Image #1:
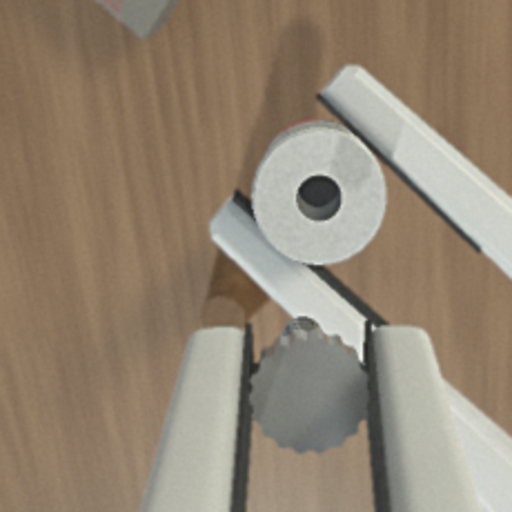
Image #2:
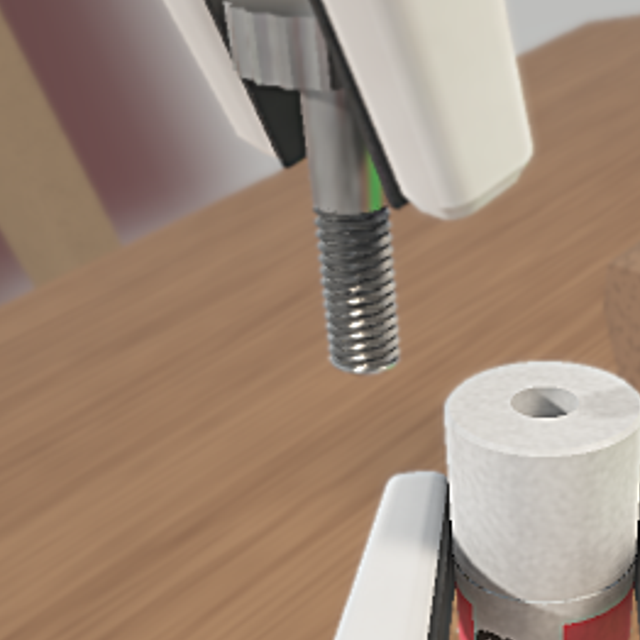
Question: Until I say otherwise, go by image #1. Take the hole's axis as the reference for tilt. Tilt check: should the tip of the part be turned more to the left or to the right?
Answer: right
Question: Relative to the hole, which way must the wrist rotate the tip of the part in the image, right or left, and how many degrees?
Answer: Right, 2.1 degrees
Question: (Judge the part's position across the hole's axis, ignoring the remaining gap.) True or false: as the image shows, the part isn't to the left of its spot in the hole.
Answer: False
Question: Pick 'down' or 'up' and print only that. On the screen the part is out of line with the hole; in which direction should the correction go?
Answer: up
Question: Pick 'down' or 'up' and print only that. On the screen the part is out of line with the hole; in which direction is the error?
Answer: down
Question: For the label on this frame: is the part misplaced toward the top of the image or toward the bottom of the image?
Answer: Bottom
